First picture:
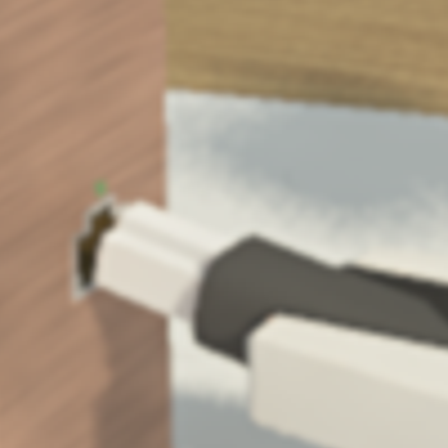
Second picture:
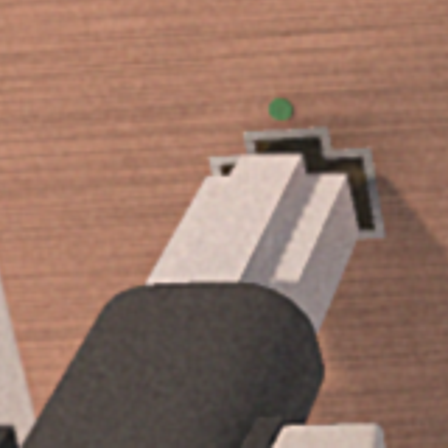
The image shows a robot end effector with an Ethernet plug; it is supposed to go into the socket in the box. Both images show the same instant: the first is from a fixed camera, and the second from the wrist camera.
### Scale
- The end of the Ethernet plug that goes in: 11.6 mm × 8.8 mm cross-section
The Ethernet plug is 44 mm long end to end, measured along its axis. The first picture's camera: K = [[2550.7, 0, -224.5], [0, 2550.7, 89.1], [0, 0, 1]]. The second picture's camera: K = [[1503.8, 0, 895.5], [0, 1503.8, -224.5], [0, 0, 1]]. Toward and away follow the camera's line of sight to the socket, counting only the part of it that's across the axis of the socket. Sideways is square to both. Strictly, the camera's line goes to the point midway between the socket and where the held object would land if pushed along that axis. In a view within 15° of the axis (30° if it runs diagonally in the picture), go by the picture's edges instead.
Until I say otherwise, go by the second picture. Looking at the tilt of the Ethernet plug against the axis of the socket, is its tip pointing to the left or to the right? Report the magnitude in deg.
left, 5 degrees
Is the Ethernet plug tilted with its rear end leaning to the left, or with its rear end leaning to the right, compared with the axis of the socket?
right
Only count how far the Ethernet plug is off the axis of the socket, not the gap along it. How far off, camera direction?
1.0 mm too close to the camera.
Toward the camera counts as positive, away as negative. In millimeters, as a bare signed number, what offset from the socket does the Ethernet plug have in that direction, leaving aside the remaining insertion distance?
1.0
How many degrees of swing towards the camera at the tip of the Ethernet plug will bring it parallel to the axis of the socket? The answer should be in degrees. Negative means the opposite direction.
-9
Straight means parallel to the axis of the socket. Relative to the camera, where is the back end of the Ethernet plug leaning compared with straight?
Away from the camera
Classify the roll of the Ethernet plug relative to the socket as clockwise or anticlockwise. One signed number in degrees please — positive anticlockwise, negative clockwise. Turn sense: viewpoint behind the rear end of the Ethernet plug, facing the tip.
-2
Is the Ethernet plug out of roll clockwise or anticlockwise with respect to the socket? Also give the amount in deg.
clockwise, 2 degrees
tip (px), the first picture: (121, 245)
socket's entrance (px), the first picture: (101, 250)
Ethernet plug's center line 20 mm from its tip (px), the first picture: (258, 303)
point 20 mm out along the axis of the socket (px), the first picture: (241, 279)
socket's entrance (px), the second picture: (298, 197)
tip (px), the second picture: (284, 203)
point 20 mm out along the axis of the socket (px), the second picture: (202, 345)
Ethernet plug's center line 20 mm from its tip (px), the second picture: (189, 397)
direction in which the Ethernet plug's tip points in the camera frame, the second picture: [-0.01, -0.45, 0.89]
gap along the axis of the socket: 2.9 mm
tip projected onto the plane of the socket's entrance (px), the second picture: (297, 185)
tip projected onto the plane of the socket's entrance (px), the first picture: (101, 241)
